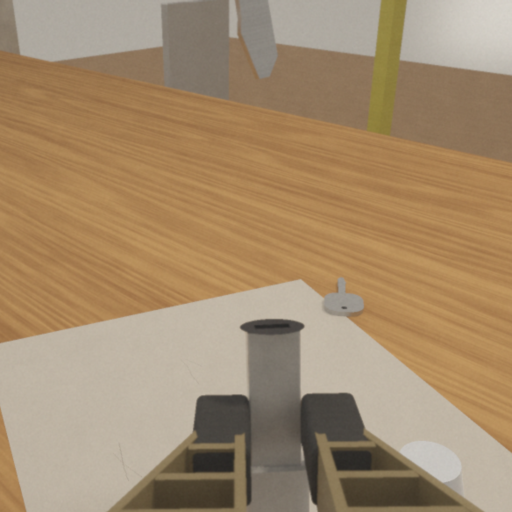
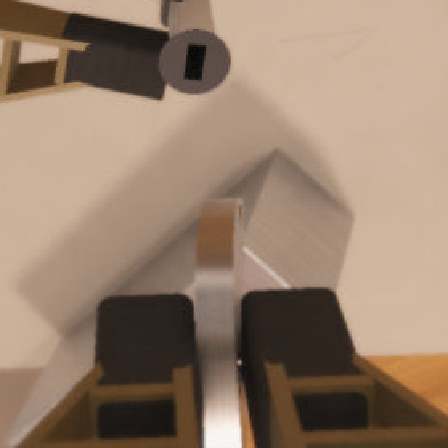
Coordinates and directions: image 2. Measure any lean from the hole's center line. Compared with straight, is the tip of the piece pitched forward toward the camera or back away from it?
The tip is pitched back away from the camera.
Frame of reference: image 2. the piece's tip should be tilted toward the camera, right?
yes
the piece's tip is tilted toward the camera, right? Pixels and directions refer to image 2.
no
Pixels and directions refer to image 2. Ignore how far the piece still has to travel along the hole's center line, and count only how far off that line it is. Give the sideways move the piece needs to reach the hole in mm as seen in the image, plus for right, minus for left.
-2.9 mm
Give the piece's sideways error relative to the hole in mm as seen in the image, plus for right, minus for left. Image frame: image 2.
+2.9 mm
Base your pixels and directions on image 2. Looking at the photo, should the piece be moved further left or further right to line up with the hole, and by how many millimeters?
Further left, 2.9 mm
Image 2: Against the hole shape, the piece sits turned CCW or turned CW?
CCW
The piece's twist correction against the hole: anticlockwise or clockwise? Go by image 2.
The twist correction is clockwise.
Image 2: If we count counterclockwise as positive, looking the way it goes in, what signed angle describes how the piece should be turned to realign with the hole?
-10.4°
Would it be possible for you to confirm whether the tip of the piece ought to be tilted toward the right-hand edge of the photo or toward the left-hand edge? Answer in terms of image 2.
It ought to be tilted toward the left-hand edge.
